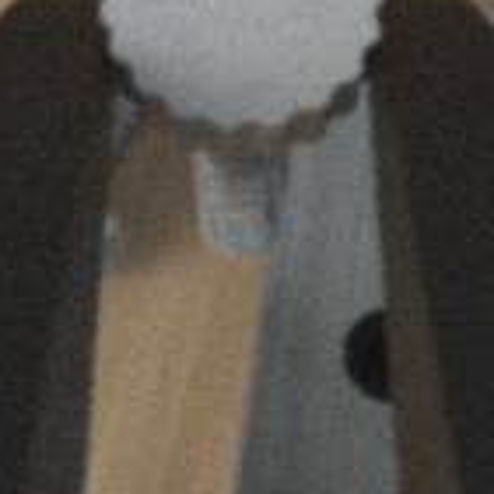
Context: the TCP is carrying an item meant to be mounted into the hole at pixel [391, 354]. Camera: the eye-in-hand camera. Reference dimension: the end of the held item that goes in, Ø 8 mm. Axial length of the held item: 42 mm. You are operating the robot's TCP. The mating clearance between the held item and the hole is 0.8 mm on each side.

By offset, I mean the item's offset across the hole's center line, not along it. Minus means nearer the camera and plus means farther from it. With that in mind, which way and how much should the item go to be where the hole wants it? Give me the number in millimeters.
-6.9 mm
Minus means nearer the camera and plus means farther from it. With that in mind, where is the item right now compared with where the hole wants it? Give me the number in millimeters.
+6.9 mm
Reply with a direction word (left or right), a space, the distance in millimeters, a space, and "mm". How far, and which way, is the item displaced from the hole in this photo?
left 15.8 mm
